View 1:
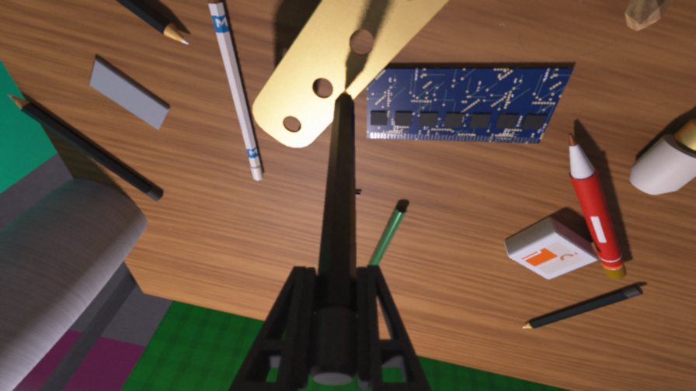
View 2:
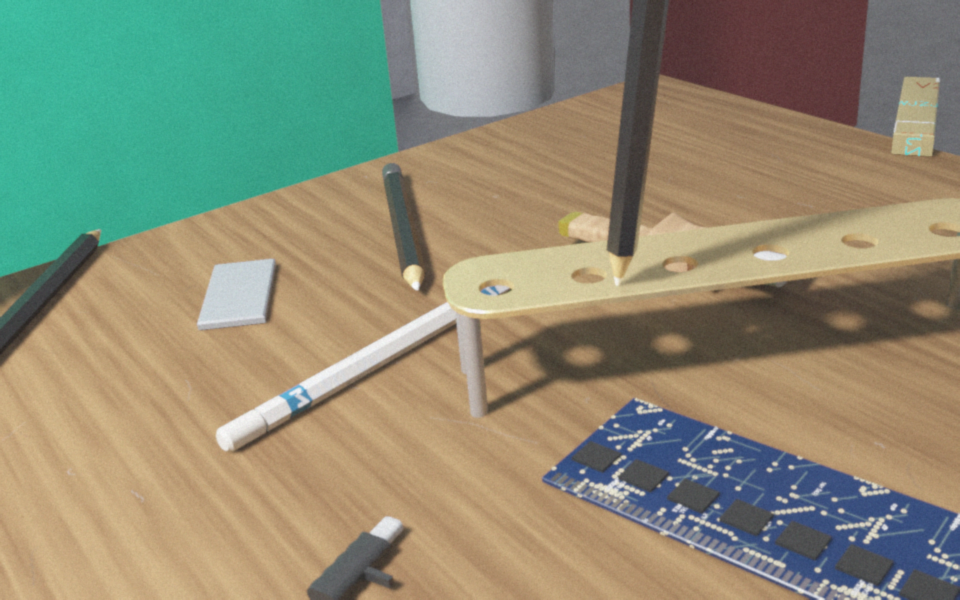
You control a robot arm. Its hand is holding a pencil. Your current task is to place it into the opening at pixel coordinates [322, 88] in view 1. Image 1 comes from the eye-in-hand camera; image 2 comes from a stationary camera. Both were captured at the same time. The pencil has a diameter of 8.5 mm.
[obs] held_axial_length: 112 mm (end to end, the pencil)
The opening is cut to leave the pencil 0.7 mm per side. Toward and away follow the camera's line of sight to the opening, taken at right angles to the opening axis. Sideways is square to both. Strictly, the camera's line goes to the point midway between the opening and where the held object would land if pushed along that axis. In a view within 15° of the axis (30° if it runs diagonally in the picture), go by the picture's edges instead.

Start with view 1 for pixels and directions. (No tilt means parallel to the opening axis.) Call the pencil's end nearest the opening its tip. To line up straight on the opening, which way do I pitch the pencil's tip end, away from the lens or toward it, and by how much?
Toward the lens, 4.0°

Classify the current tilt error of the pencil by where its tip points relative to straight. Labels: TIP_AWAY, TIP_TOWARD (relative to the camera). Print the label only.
TIP_AWAY

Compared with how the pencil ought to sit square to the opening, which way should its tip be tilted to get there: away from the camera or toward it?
Toward it

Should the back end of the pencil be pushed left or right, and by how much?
Left, 6.2°

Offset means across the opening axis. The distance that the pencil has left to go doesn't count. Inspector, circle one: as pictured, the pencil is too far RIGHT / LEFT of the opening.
Right
